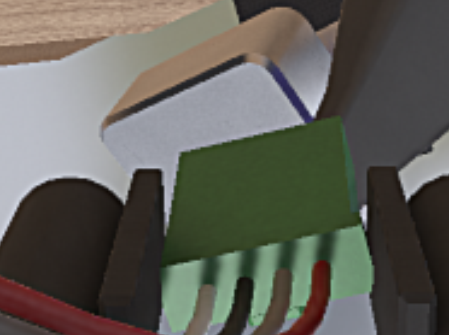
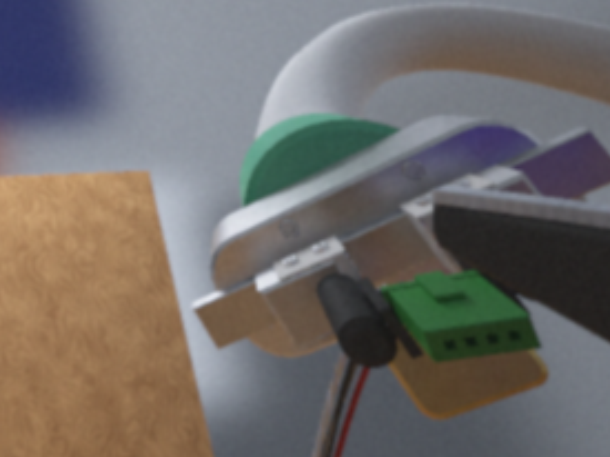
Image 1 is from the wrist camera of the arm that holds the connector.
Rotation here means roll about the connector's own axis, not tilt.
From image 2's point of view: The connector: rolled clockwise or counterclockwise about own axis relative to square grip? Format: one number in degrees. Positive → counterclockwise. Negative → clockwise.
-14
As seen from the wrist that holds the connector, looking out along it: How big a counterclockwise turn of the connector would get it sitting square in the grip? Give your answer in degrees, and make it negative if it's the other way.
-14
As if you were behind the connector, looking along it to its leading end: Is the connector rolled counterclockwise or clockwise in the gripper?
Counterclockwise
